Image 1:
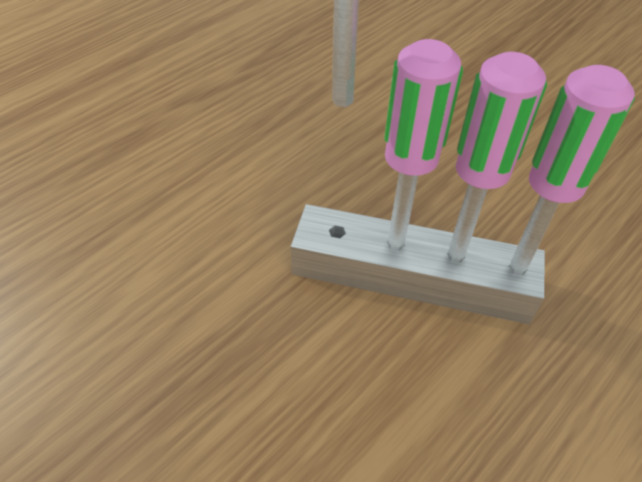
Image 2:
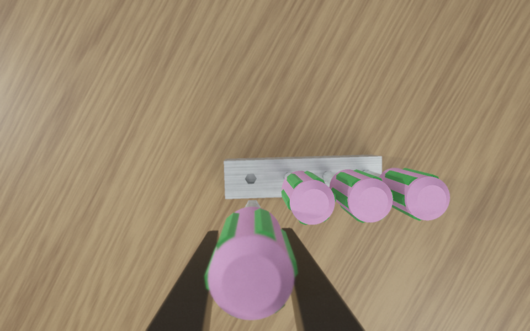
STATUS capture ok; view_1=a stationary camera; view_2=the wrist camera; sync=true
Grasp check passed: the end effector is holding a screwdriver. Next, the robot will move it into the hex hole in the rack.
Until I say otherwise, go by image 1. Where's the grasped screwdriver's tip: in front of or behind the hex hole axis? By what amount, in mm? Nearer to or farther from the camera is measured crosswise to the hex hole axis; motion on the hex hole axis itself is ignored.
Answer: 3.9 mm in front

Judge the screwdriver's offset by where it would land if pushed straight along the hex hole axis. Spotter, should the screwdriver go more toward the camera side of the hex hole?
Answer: No

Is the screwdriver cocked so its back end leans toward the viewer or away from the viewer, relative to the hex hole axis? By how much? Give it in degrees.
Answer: 2° away

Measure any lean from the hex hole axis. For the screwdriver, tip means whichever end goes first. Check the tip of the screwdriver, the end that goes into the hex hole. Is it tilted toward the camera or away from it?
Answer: Toward the camera

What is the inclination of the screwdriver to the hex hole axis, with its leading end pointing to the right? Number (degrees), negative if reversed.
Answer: 1
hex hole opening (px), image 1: (337, 231)
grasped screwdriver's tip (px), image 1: (342, 101)
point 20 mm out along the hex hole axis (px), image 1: (339, 196)
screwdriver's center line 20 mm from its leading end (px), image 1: (344, 42)
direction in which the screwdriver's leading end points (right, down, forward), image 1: [-0.01, 0.66, 0.75]
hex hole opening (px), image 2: (250, 178)
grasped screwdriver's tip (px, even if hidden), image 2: (252, 206)
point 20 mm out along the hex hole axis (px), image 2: (251, 183)
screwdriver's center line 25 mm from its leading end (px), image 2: (252, 217)
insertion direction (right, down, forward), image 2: [-0.05, -0.09, 0.99]
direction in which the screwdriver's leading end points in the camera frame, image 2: [-0.03, -0.06, 1.00]
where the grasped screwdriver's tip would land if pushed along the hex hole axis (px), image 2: (250, 185)
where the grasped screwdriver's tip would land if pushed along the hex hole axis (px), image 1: (334, 239)
